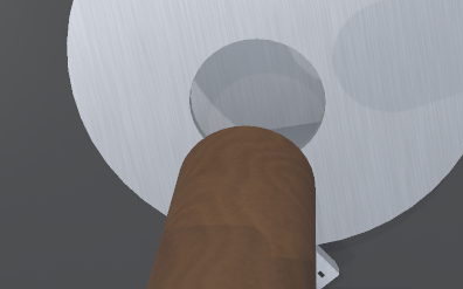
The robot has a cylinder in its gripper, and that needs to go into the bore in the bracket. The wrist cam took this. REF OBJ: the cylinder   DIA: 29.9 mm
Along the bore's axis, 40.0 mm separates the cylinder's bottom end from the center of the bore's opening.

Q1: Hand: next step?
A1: It's lined up and straight, so push it straight in.

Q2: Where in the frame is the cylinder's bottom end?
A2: x=246, y=188

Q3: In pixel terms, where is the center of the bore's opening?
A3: x=257, y=102

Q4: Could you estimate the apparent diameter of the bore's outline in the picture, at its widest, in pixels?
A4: 136

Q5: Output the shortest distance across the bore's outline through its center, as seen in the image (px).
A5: 123

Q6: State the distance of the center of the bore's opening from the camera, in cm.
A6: 22.9 cm

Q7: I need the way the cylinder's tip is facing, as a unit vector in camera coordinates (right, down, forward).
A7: [-0.01, -0.26, 0.96]

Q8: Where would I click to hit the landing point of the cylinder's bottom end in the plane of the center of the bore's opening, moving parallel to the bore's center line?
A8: x=257, y=104

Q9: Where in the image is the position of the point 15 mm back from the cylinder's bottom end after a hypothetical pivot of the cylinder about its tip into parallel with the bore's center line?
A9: x=241, y=229
